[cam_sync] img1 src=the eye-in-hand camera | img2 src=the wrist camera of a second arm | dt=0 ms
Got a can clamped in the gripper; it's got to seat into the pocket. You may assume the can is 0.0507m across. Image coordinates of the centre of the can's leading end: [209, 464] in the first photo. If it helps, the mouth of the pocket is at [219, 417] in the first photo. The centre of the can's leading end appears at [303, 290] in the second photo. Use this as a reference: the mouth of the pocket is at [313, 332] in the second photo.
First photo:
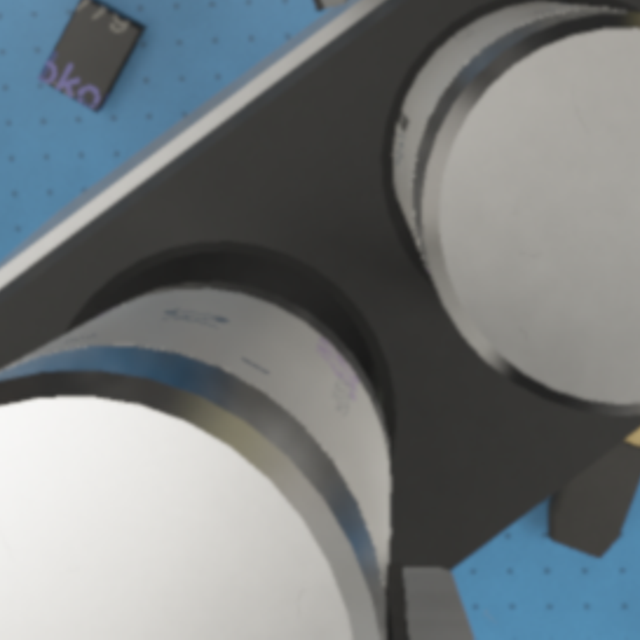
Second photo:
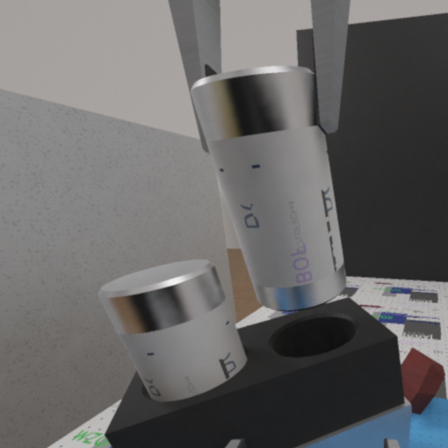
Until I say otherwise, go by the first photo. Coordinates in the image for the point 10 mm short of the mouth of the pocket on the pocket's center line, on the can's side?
[216, 435]
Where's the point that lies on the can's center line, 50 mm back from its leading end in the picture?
[156, 551]
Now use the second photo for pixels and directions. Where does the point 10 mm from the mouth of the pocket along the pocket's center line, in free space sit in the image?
[310, 317]
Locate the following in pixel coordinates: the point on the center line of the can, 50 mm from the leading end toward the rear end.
[281, 198]
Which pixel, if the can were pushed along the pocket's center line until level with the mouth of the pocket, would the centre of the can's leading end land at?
[313, 333]
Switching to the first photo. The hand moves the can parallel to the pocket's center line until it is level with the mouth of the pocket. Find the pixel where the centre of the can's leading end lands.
[220, 409]
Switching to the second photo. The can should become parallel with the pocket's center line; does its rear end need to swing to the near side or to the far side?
far side
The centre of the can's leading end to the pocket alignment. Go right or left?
right
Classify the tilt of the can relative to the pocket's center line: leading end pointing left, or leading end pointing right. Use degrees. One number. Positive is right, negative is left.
0
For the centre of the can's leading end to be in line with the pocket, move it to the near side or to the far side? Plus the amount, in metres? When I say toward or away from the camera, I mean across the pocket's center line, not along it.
far side, 0.0010 m
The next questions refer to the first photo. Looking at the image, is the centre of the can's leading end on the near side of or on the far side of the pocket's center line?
near side
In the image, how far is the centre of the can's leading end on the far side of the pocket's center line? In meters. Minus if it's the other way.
-0.0012
